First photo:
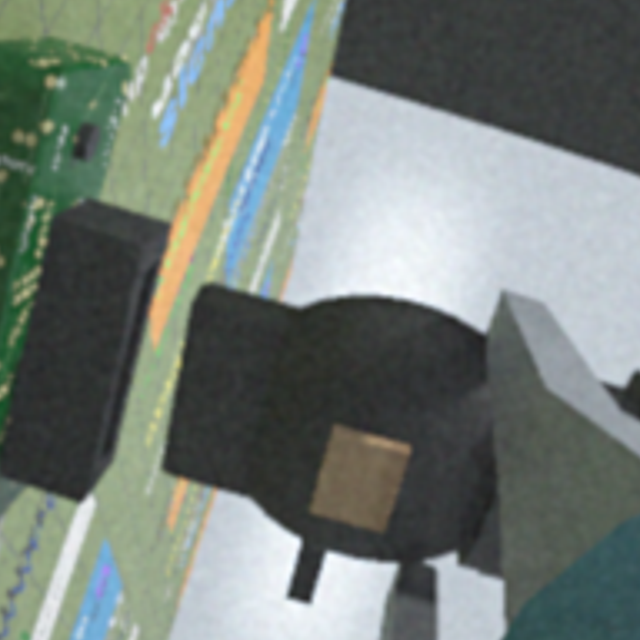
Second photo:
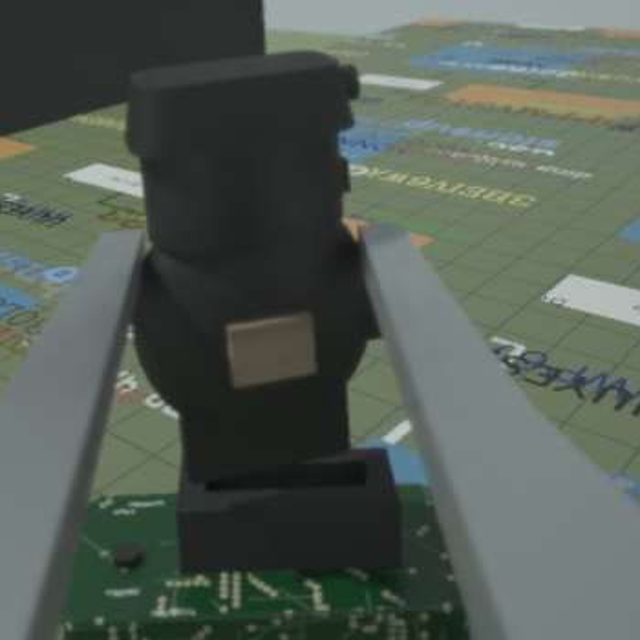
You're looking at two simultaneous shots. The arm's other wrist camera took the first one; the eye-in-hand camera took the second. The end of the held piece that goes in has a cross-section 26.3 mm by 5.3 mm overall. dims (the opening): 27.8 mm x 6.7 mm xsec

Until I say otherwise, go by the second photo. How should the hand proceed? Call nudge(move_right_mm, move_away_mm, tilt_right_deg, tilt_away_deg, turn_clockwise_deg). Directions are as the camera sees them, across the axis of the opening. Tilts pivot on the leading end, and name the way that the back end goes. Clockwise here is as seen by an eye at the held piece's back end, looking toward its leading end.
nudge(2.8, 7.2, 2, 0, 13)
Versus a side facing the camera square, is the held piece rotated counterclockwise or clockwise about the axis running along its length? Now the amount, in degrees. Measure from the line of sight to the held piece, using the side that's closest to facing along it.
12° counterclockwise
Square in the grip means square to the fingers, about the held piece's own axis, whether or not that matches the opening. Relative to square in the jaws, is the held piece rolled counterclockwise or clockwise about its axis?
counterclockwise
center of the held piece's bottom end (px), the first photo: [179, 379]
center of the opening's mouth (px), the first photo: [127, 363]
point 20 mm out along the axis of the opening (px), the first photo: [271, 409]
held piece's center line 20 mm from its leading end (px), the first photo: [334, 423]
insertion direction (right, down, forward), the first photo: [-0.95, -0.30, -0.06]
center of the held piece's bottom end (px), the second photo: [267, 459]
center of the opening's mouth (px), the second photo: [285, 476]
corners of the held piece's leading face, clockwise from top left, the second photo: [187, 466], [336, 436], [347, 453], [193, 485]
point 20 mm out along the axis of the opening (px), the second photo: [280, 369]
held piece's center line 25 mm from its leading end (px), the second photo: [254, 316]
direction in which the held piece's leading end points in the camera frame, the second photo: [0.09, 0.96, 0.25]
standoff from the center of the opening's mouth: 8 mm
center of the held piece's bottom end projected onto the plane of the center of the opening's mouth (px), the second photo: [269, 504]
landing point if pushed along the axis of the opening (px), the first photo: [117, 359]
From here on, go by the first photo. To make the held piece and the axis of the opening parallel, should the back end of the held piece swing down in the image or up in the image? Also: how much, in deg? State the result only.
2° down
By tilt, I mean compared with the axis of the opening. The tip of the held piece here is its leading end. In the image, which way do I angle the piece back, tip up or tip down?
Tip up
